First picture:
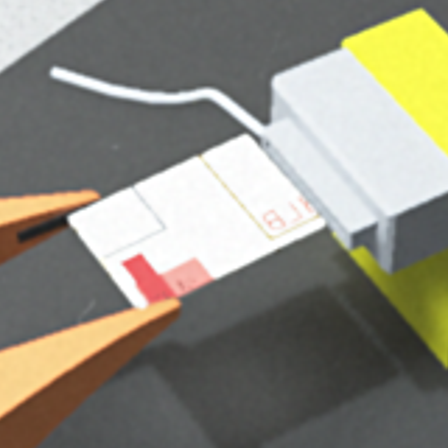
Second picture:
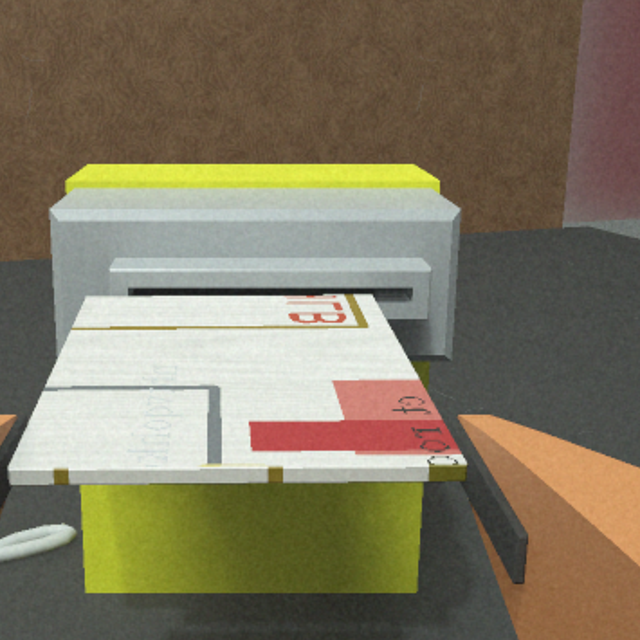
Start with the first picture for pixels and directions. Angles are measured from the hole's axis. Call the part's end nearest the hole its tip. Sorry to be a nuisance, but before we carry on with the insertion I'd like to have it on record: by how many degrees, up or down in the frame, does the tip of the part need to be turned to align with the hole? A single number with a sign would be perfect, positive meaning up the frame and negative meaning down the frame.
-2°

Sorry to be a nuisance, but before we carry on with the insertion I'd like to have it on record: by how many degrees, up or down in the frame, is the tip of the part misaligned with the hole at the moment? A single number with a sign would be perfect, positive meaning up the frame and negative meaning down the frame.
+2°

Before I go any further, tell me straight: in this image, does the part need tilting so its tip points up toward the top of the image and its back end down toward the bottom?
No

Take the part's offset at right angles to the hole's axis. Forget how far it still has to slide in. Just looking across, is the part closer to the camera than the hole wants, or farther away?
farther away

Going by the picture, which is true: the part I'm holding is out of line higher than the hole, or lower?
higher

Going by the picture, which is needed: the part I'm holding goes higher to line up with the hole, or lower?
lower
